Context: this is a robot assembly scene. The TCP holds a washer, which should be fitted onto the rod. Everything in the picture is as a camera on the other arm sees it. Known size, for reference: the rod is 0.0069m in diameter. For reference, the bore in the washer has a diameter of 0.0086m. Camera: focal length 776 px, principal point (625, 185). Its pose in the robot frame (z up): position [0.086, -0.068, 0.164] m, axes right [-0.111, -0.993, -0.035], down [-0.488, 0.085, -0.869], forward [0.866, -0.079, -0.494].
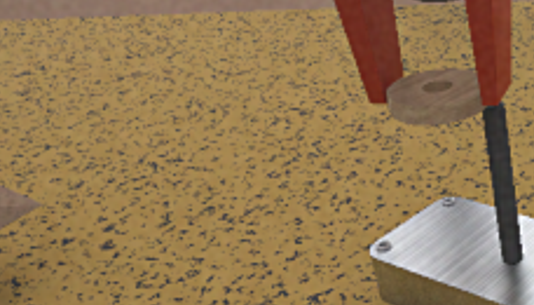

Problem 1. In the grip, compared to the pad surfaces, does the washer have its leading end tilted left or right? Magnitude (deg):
Unclear from this view: somewhere between 16.0° left and 13.0° right. A closer look or another angle would help.

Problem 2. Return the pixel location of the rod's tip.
(492, 103)

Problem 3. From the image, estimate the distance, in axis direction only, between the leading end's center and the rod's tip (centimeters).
0.3 cm

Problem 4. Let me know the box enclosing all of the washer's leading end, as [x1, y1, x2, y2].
[390, 86, 489, 126]

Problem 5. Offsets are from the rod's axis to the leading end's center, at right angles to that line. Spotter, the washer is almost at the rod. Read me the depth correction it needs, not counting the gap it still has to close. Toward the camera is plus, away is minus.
-3 mm

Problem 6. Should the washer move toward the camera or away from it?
away

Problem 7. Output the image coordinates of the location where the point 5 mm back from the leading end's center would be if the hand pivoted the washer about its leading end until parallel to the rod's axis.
(437, 88)

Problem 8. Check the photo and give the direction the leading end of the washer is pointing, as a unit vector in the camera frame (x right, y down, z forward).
[0.03, 0.87, 0.49]

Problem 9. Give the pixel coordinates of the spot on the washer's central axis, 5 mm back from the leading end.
(437, 88)

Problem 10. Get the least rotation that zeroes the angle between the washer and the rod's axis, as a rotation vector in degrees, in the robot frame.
[0, 0, 0]

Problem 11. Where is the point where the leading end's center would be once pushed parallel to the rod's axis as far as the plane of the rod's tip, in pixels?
(441, 114)

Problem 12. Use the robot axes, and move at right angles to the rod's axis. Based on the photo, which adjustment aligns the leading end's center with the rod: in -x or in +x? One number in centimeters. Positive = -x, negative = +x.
-0.5

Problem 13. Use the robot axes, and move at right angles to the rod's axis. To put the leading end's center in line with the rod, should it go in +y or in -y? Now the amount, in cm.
-y, 1.4 cm

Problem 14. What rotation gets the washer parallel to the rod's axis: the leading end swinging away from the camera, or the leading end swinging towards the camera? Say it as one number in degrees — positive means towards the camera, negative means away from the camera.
0.0

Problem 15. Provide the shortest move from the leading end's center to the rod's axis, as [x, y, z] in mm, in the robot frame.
[5.0, -14.2, 0.0]

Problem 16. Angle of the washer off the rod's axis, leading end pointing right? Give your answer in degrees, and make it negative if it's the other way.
0.0

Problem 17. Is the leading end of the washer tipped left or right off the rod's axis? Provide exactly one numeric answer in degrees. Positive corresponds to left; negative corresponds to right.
0.0

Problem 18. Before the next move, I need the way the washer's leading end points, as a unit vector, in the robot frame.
[0.00, 0.00, -1.00]
